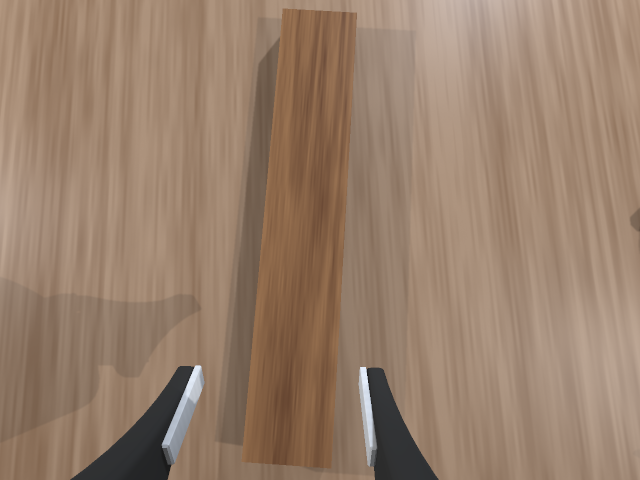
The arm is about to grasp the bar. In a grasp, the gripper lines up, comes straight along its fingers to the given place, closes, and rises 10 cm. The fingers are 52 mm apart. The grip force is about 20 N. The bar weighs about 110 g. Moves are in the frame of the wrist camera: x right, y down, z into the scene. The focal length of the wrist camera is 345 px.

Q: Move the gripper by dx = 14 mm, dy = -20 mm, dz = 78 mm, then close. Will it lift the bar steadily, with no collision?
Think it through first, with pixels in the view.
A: Open fingertips: [275, 283] and [368, 284]
Their height above the table: 5 mm
Way in: a finger hits the bar at [269, 307].
Answer: No

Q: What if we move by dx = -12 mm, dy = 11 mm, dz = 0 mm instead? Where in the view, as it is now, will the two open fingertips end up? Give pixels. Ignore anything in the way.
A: [168, 405] and [323, 406]

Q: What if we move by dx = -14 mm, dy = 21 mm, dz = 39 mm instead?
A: [201, 387] and [318, 388]
